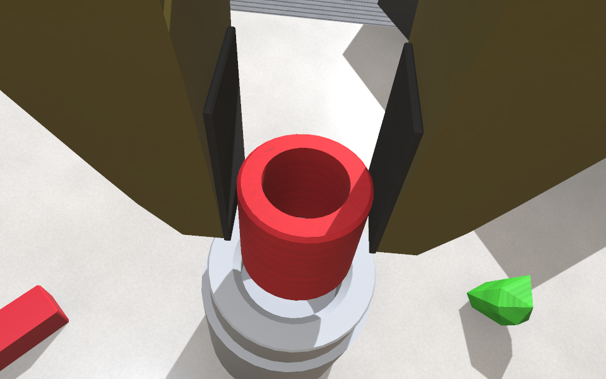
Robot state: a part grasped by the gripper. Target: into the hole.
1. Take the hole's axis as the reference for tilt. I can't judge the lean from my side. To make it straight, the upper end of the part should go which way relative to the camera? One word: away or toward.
toward
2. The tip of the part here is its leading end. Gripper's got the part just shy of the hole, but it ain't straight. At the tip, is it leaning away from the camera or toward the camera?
Toward
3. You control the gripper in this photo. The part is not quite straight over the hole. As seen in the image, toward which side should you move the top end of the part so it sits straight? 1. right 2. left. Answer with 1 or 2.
1
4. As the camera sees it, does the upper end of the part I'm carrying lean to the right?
No
